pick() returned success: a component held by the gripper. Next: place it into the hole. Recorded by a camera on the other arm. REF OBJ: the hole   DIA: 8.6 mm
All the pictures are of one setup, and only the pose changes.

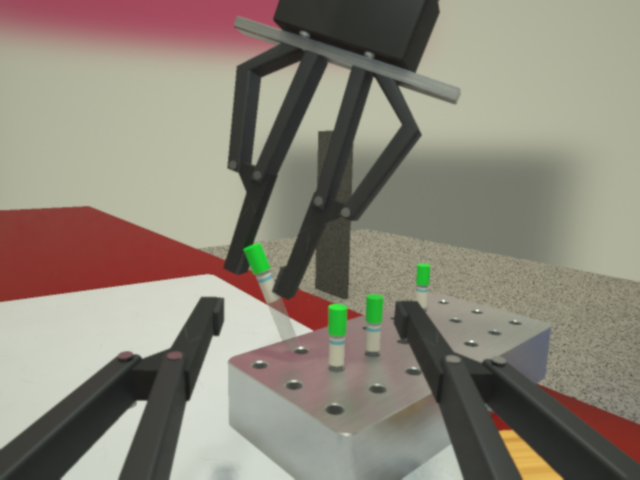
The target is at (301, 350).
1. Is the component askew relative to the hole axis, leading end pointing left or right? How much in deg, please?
21° right

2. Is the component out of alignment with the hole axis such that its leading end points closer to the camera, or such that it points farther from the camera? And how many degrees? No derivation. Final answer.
1° closer

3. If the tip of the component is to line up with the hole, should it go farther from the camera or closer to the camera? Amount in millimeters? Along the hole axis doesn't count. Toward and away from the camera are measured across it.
13.2 mm farther
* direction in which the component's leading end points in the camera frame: [0.35, 0.92, 0.16]

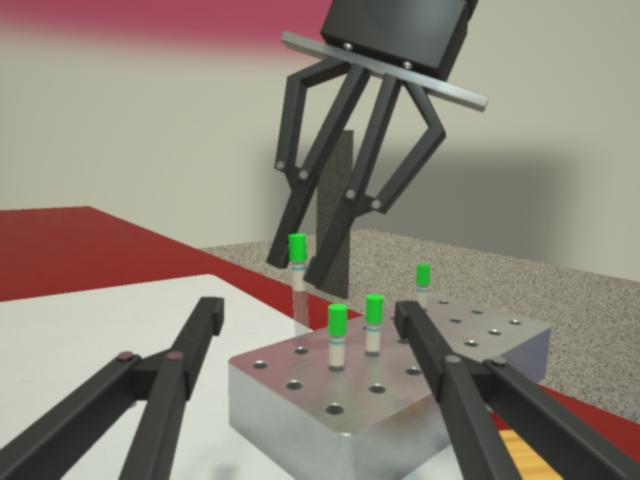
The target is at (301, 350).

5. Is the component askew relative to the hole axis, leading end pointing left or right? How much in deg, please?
3° right

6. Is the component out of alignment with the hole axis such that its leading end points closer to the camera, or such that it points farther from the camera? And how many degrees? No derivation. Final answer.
1° closer

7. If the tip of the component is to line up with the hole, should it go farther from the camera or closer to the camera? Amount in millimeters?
1.3 mm closer
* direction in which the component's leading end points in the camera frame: [0.04, 0.99, 0.16]

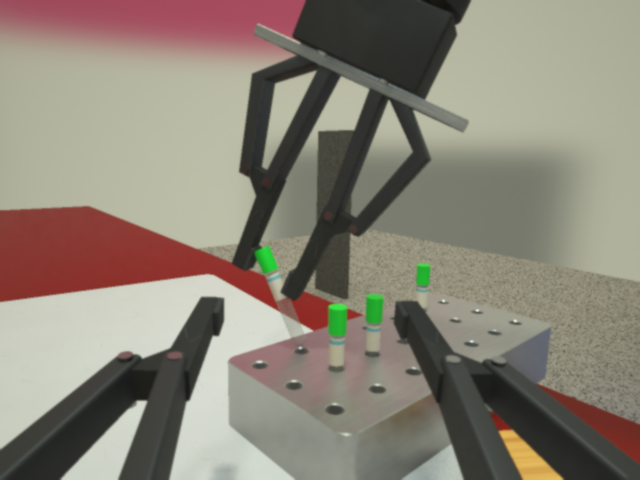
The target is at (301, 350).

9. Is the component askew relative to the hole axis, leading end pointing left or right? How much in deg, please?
23° right

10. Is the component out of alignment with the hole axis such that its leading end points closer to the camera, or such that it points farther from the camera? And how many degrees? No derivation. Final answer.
9° closer

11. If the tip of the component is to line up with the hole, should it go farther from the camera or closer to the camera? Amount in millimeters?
1.4 mm closer
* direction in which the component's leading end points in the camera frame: [0.38, 0.92, 0.03]

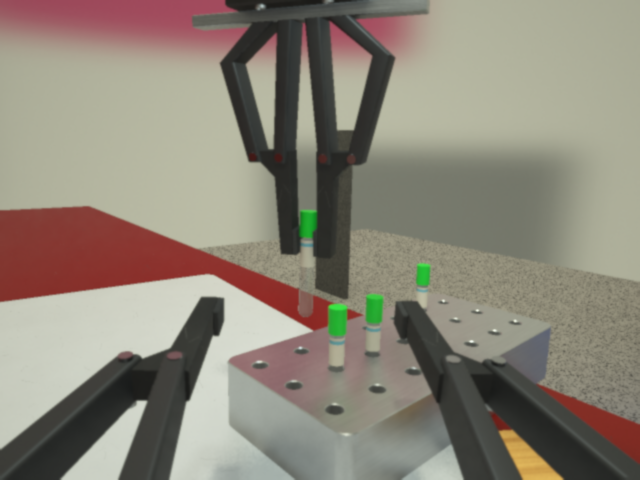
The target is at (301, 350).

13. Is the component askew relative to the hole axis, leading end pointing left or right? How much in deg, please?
1° left

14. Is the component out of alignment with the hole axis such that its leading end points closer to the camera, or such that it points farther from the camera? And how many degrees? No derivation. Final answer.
0°

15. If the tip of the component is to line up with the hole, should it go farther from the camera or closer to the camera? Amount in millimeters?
2.0 mm closer
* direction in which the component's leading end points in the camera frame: [-0.04, 0.98, 0.19]

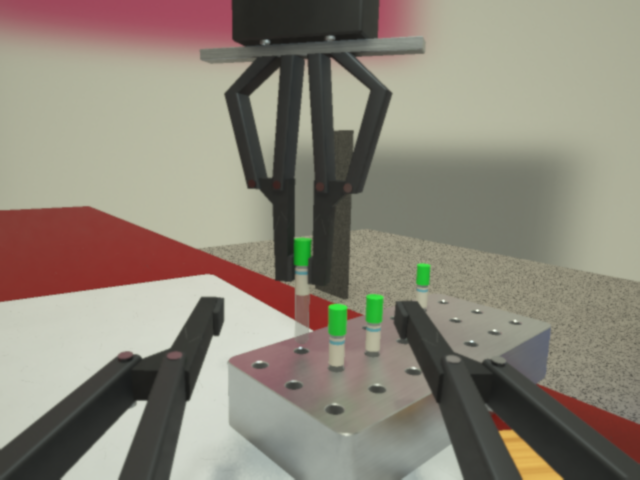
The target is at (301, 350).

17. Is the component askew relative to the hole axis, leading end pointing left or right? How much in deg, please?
0°

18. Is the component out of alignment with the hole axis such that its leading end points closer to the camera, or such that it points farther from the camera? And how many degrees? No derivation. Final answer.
0°

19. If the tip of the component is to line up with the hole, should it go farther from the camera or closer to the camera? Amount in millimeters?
0.0 mm
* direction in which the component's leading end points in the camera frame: [-0.02, 0.98, 0.18]

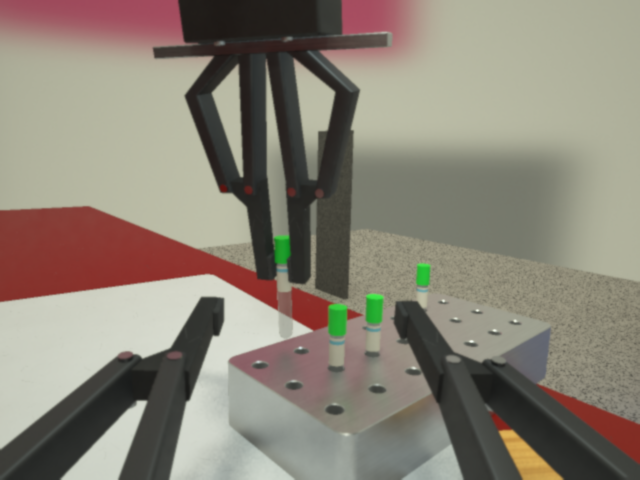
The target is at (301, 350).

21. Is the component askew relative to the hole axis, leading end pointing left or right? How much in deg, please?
2° right

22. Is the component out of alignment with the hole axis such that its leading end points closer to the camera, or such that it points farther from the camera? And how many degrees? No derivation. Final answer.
3° farther

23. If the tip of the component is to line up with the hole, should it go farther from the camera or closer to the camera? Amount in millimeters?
7.6 mm closer
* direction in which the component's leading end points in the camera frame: [0.01, 0.97, 0.24]

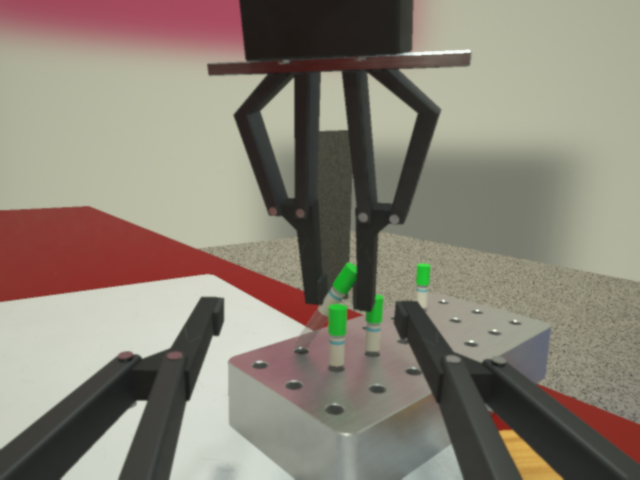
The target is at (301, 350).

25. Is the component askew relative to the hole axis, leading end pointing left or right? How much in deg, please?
29° left

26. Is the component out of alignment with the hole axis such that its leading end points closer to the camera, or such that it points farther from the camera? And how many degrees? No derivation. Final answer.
14° farther

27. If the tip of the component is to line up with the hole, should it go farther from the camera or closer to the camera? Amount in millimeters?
0.2 mm farther
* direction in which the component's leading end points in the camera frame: [-0.51, 0.79, 0.35]

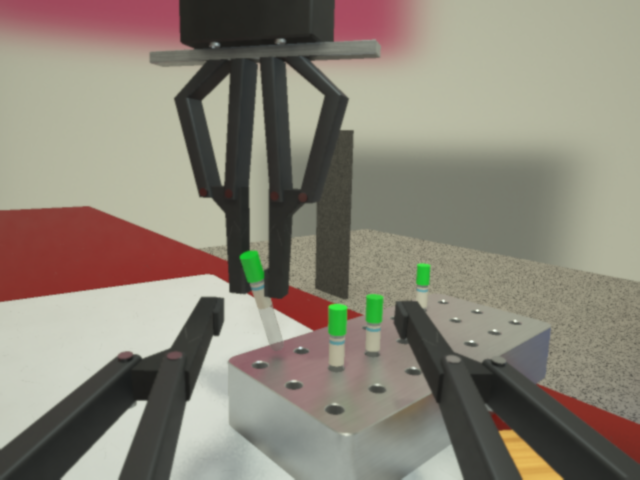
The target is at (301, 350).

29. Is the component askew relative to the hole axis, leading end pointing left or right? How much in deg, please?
14° right

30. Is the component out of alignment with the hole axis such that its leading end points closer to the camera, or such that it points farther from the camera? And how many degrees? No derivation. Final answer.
12° farther

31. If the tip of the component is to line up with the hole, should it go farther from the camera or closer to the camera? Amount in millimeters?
2.6 mm farther
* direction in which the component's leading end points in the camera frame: [0.21, 0.90, 0.39]
